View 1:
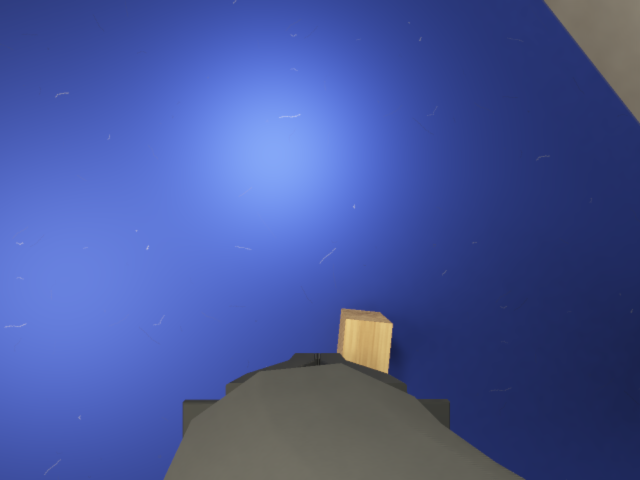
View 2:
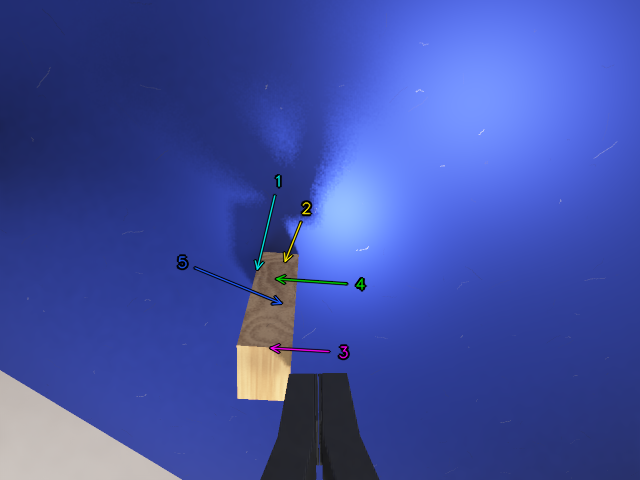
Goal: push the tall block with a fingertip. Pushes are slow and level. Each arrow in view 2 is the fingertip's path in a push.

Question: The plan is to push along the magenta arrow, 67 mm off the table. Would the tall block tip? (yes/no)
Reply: yes
